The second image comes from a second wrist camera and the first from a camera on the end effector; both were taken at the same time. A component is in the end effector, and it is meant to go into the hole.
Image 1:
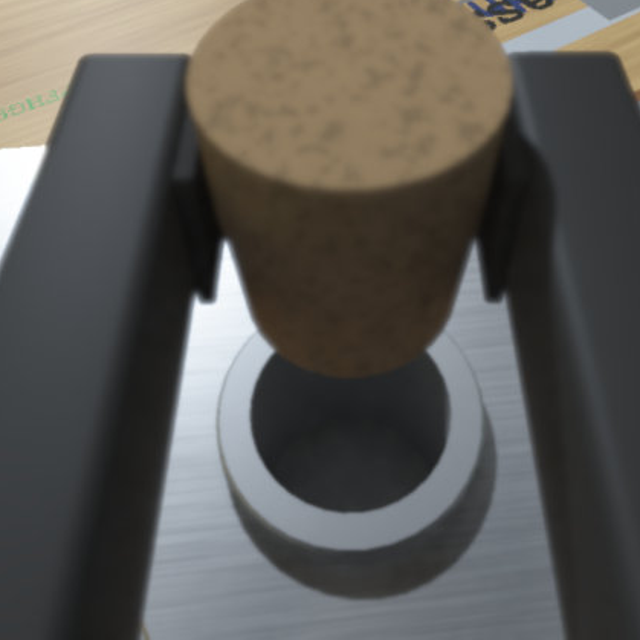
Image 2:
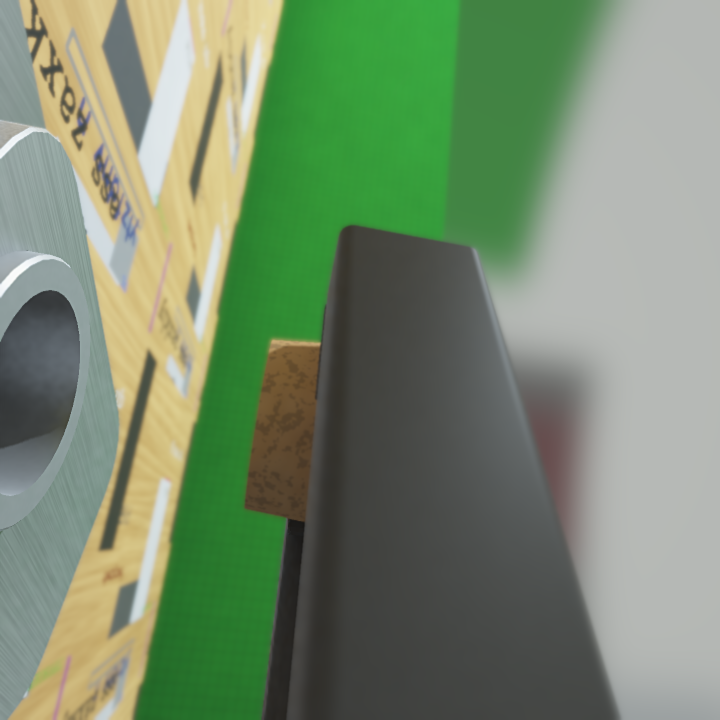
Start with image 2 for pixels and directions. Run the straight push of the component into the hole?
Yes. It's lined up and straight, so slide it straight in.
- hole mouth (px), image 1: (350, 405)
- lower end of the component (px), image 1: (350, 278)
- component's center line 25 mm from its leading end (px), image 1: (349, 88)
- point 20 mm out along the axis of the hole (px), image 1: (350, 310)
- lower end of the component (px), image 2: (259, 422)
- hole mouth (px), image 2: (38, 391)
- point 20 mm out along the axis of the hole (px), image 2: (211, 414)
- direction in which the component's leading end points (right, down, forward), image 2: [-0.98, -0.15, -0.14]
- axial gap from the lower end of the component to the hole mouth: 0.0258 m
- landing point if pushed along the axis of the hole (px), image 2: (38, 392)
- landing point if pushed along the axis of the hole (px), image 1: (350, 407)

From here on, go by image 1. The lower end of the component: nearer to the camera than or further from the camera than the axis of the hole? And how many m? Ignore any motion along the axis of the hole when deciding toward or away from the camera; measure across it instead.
nearer, 0.0002 m
